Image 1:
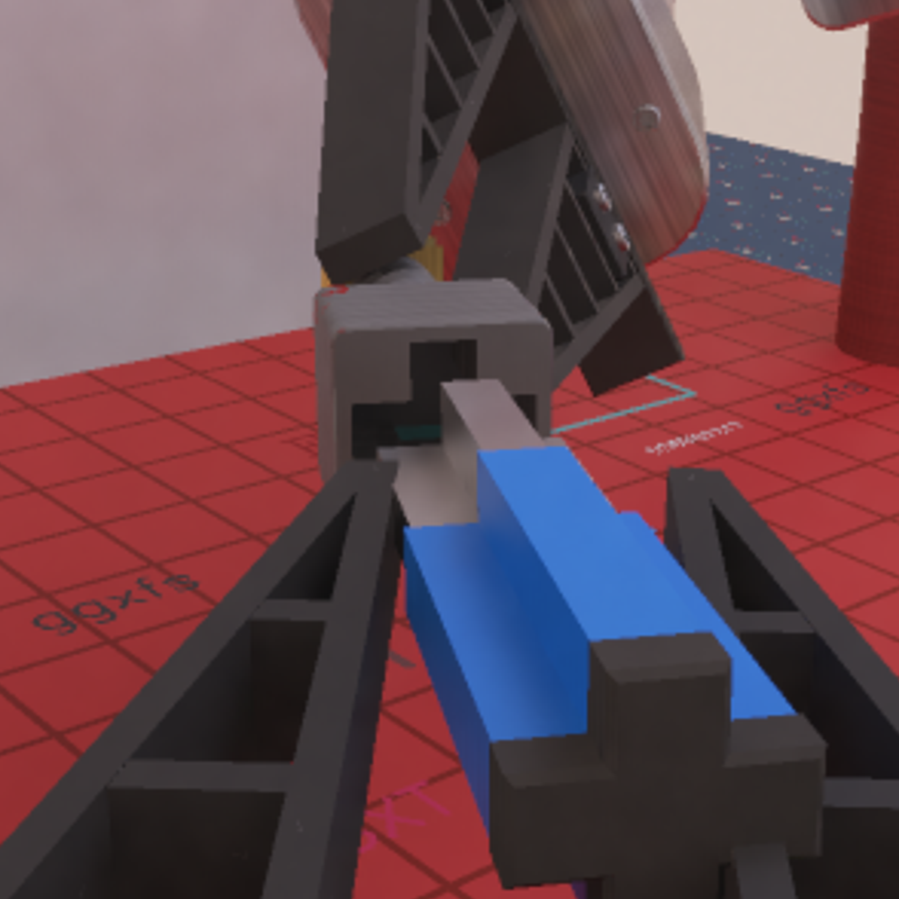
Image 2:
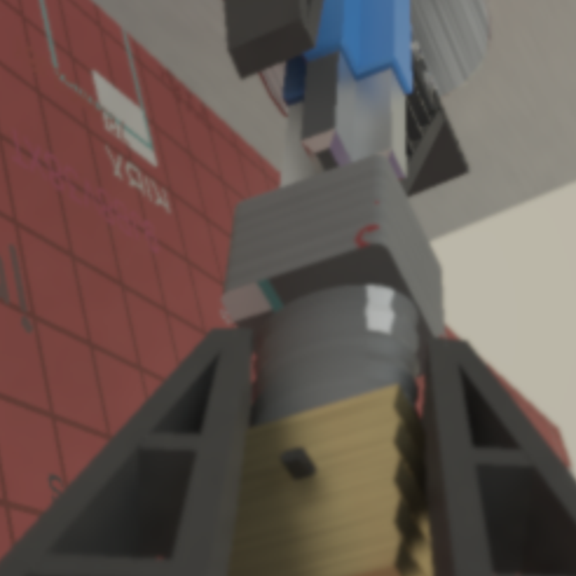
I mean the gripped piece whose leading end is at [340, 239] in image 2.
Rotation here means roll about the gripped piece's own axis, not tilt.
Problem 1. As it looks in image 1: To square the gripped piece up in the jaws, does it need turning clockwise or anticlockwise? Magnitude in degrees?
26 degrees anticlockwise
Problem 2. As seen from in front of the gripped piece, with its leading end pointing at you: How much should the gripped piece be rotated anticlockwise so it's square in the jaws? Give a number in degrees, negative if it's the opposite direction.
26
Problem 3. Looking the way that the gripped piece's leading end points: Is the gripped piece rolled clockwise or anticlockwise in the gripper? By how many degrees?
26 degrees anticlockwise
